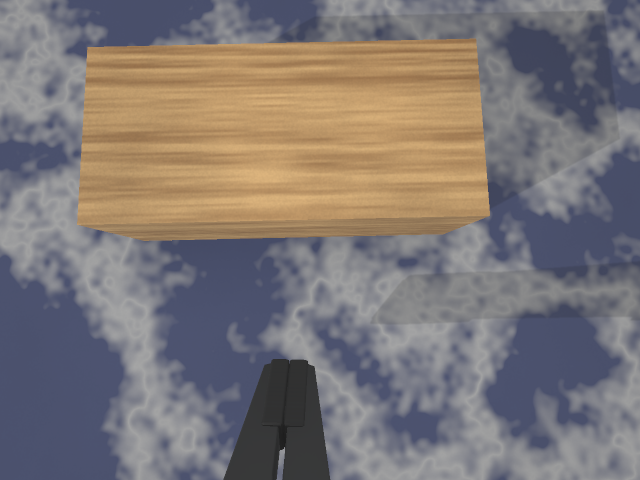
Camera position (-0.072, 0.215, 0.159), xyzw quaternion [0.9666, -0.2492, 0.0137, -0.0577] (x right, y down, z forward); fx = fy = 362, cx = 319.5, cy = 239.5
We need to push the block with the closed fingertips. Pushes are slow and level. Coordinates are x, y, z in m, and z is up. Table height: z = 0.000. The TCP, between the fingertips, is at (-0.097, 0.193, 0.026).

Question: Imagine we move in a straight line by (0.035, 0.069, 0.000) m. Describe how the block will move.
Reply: It slides along with almost no turn.

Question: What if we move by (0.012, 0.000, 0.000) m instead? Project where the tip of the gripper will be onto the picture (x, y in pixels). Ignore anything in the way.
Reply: (320, 355)

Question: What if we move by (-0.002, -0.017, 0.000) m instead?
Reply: (308, 420)
